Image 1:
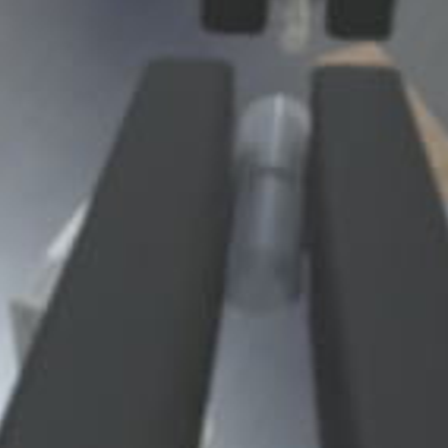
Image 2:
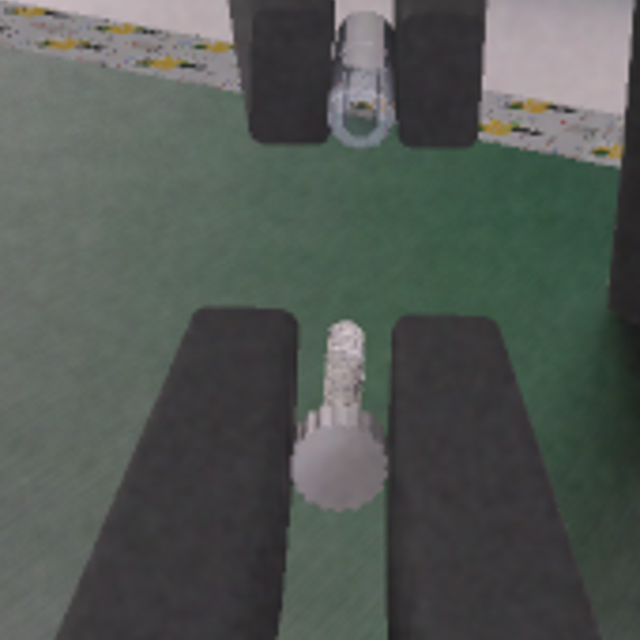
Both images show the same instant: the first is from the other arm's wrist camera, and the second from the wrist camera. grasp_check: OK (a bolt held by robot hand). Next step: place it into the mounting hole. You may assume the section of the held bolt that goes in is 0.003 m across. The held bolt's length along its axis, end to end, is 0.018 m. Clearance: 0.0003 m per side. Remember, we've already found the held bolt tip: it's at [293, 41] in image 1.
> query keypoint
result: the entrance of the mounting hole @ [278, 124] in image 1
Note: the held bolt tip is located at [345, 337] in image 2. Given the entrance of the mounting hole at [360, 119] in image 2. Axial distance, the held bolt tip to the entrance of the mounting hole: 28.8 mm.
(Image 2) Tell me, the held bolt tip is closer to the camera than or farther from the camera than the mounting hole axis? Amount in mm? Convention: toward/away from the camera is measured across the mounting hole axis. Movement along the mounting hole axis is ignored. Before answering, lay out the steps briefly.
Image 2: leading end at [345, 337], mounting hole at [360, 119]
Image 1: leading end at [293, 41], mounting hole at [278, 124]
Let g be the gap along the axis, d the offset away from image 2's camera, and s the offset to the right in image 2
s ≈ 0.0 mm
In image 2 it looks 17.5 mm out along the axis: 0.38 g + 0.92 d = 17.5
In image 1 it looks 8.9 mm out along the axis: 0.52 g - 0.85 d - 0.08 s = 8.9
Solving: g = 28.8 mm, d = 7.1 mm
Final answer: farther, 7.1 mm
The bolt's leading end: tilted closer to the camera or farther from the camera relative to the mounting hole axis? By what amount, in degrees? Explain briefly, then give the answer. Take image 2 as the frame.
If it were straight, the bolt would be seen about 29° from end-on
It's seen about 30° from end-on
Its tail end leans 30 - 29 = 1° farther from the camera, so its leading end points closer to the camera
Final answer: closer, 1°
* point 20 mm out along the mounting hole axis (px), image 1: [289, 21]
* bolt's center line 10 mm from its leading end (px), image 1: [297, 2]
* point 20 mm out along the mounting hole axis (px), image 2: [354, 211]
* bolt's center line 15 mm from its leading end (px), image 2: [340, 445]
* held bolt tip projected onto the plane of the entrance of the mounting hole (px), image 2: [355, 186]
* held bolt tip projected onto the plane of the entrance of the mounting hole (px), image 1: [277, 191]
